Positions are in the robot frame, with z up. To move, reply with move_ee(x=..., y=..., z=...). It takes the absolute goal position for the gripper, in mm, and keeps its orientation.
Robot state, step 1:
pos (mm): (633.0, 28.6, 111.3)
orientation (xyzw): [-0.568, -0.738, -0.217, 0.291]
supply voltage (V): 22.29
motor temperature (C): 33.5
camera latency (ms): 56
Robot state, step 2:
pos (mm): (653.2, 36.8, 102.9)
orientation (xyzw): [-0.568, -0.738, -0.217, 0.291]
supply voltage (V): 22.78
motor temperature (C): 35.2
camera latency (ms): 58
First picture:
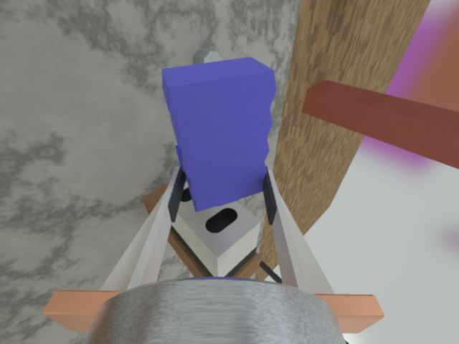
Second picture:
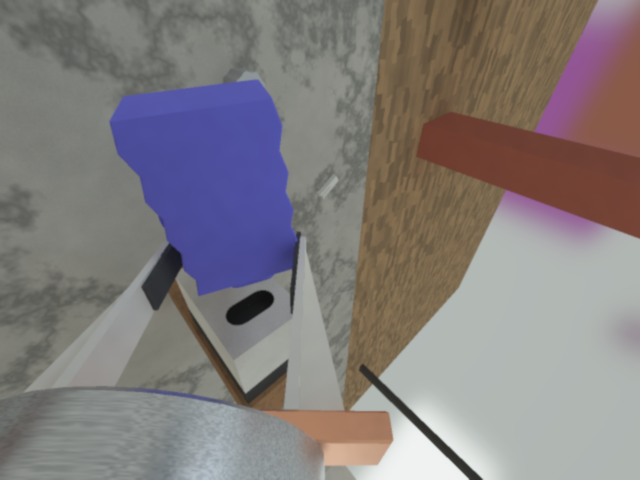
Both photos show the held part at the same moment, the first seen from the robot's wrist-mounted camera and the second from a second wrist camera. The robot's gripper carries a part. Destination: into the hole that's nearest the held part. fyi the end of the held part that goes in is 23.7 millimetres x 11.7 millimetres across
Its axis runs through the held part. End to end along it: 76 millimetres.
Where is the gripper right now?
(653.2, 36.8, 102.9)

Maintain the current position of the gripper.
move_ee(x=653.2, y=36.8, z=102.9)

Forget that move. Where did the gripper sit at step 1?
(633.0, 28.6, 111.3)

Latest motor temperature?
35.2 C
